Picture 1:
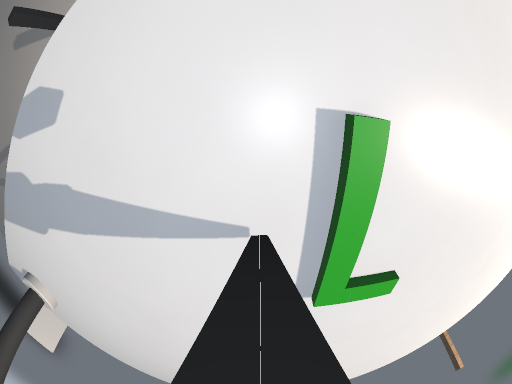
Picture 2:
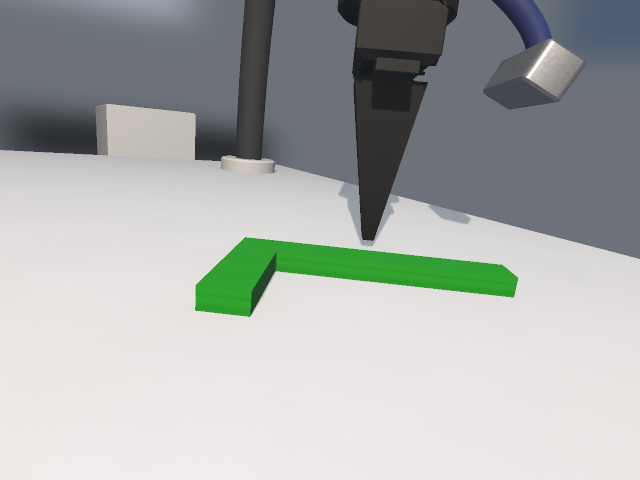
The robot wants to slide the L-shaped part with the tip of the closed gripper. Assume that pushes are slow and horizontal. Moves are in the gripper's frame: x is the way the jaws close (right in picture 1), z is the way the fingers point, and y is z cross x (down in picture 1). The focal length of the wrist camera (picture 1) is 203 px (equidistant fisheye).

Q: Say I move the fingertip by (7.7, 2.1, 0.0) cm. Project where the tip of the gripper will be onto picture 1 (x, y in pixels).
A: (368, 256)

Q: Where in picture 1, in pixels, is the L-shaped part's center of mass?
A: (354, 253)

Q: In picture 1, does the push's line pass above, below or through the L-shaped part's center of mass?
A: Through it

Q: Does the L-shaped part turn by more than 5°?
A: No
